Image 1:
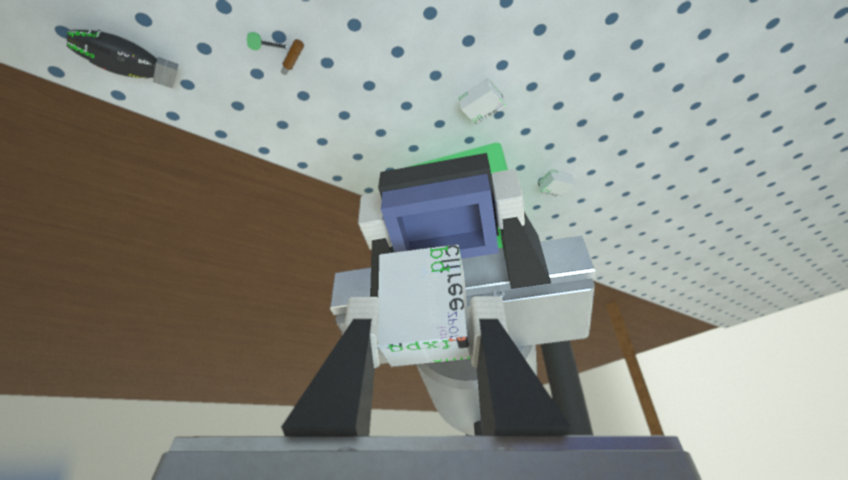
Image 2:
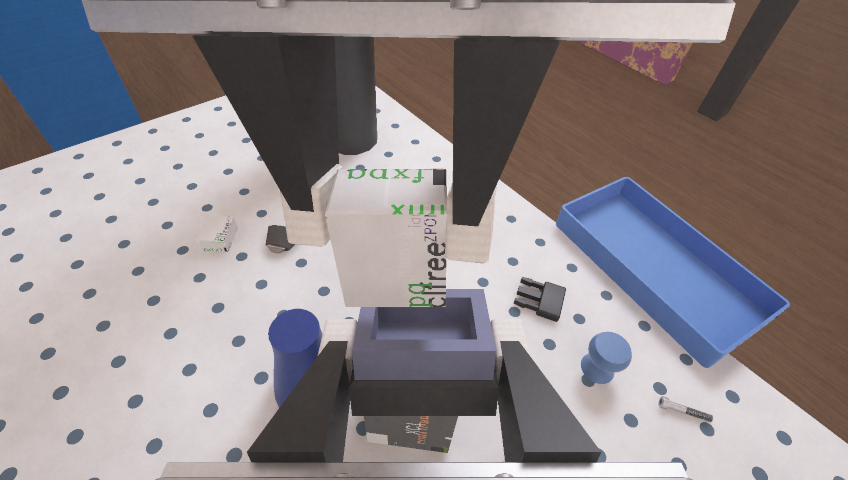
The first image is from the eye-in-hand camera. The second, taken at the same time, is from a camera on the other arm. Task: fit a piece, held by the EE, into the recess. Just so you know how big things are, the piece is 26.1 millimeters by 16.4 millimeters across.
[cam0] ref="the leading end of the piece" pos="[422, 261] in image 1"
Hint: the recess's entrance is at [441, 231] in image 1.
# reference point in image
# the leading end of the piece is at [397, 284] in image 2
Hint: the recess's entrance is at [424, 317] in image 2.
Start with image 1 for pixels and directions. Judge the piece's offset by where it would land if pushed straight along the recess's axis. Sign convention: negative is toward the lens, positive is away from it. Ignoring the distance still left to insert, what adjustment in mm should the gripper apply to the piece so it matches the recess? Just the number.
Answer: -2.9
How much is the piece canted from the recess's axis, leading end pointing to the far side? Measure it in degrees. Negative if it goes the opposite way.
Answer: -15
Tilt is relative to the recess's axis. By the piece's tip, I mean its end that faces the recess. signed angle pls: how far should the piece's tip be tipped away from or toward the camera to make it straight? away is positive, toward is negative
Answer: +15°
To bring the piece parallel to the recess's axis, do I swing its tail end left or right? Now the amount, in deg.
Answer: 1 degree left
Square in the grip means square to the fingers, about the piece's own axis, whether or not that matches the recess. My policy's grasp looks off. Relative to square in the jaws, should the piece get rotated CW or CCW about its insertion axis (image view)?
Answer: CW
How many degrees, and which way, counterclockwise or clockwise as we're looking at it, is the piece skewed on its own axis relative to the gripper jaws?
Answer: 10 degrees counterclockwise
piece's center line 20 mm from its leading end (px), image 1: [425, 314]
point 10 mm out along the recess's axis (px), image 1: [442, 250]
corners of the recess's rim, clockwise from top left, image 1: [396, 217], [478, 203], [485, 245], [408, 257]
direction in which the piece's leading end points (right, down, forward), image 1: [-0.03, -0.81, 0.58]
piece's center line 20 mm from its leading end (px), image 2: [392, 230]
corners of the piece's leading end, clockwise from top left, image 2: [355, 264], [442, 264], [443, 306], [348, 306]
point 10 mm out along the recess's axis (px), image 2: [424, 288]
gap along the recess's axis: 12.5 mm
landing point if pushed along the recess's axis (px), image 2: [398, 320]
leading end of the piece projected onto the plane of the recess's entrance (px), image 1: [423, 238]
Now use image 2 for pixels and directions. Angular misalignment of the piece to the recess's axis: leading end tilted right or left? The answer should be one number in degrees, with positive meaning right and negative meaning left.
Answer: +2
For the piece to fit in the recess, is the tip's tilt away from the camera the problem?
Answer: Yes
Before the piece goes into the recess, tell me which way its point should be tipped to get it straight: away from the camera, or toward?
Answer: Toward
